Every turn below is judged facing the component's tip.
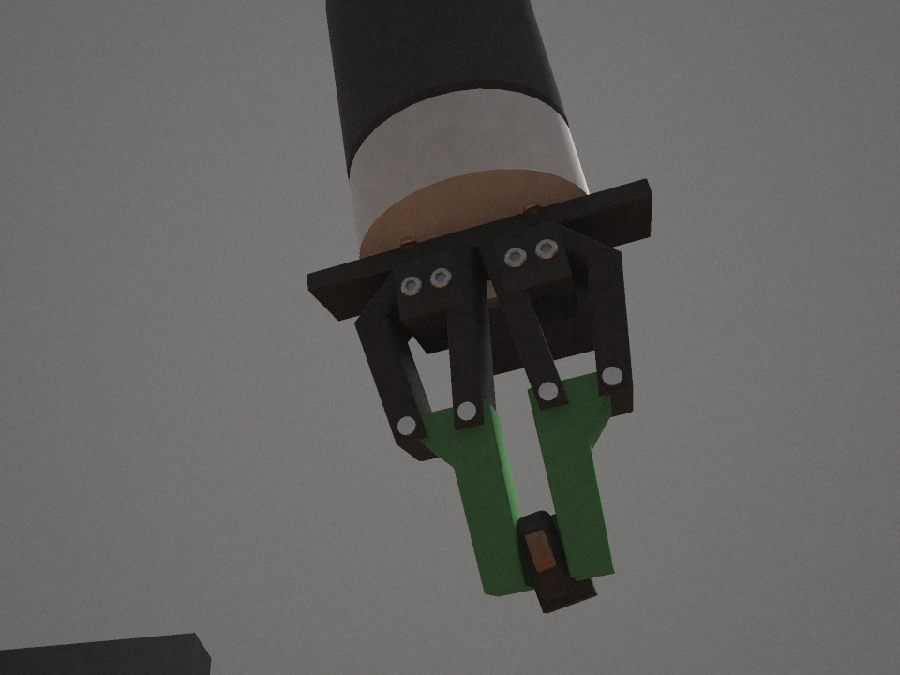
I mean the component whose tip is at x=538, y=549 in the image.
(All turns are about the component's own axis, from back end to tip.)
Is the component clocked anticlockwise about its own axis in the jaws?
yes
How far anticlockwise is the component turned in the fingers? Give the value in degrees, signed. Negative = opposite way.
8
